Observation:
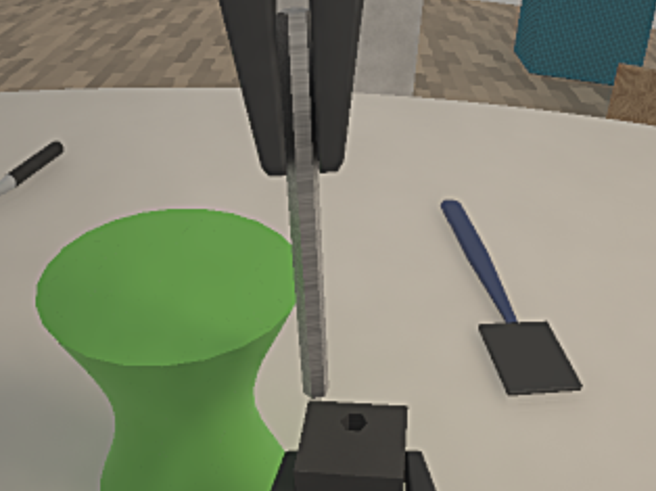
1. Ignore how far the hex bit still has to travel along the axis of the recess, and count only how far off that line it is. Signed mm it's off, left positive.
7.9 mm
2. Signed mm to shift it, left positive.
-7.9 mm
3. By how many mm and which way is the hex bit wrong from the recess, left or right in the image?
7.9 mm left
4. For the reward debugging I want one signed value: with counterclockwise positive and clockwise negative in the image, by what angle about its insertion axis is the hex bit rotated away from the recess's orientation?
20°
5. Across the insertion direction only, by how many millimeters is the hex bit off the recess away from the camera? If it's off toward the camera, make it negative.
+2.2 mm
